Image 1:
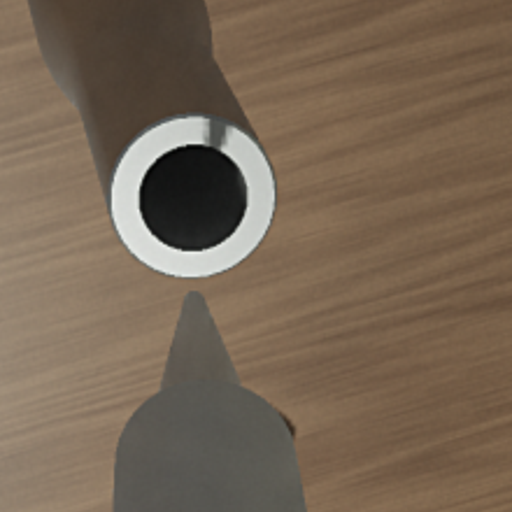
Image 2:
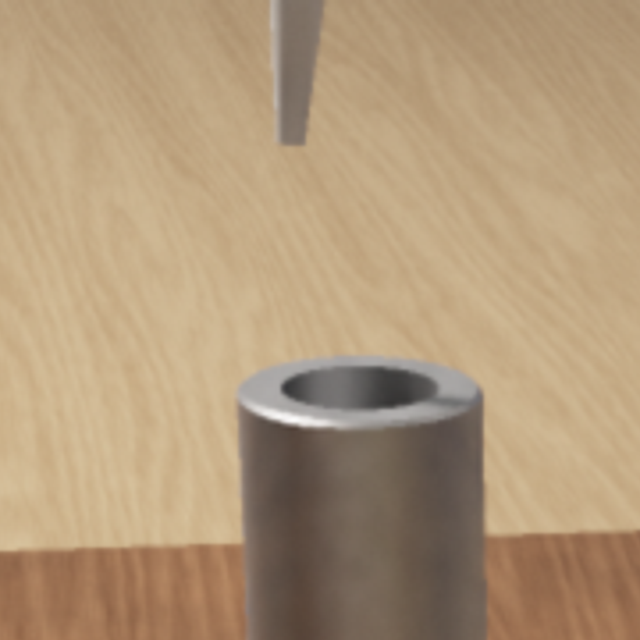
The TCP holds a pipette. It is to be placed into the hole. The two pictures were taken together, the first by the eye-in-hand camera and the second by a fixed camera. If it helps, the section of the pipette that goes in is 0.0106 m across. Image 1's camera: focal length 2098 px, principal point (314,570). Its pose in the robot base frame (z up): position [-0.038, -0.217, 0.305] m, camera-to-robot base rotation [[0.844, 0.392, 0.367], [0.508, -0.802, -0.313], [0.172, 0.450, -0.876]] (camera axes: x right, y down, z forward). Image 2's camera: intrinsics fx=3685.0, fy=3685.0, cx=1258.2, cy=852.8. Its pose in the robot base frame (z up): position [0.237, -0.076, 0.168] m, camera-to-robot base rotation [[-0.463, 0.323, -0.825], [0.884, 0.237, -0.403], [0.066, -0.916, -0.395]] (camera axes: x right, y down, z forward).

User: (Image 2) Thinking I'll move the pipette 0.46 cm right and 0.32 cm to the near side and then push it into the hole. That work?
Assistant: No. Tilt the pipette's rear end 5 deg left and 5 deg to the near side, pivoting on its tip. Then make that move, and push it straight in.

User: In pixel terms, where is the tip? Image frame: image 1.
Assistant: (194,300)

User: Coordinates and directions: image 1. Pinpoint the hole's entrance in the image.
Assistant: (193,198)

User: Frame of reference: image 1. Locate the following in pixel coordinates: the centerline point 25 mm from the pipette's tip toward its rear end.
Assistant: (199,376)

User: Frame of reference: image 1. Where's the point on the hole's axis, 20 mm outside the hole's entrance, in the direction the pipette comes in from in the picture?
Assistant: (217,257)

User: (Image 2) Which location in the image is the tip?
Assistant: (290,143)

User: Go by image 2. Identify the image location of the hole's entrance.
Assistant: (360,387)

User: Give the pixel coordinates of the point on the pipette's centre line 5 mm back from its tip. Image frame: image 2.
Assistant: (293,78)

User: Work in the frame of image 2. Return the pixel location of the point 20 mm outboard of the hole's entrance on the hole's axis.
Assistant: (352,133)

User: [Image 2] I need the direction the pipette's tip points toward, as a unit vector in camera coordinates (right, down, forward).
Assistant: [-0.12, 0.95, 0.30]

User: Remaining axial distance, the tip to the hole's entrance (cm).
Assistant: 1.84 cm

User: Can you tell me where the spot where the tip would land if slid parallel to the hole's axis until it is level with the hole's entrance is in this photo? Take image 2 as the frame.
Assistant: (299,376)

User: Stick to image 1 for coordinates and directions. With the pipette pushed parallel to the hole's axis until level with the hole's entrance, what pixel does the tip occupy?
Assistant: (173,244)

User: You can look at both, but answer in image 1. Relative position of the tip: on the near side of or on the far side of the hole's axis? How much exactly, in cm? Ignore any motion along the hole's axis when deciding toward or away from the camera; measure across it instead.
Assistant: 0.41 cm to the far side

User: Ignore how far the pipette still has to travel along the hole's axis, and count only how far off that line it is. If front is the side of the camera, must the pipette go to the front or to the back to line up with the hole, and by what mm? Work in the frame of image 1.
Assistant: To the front, 4.1 mm.
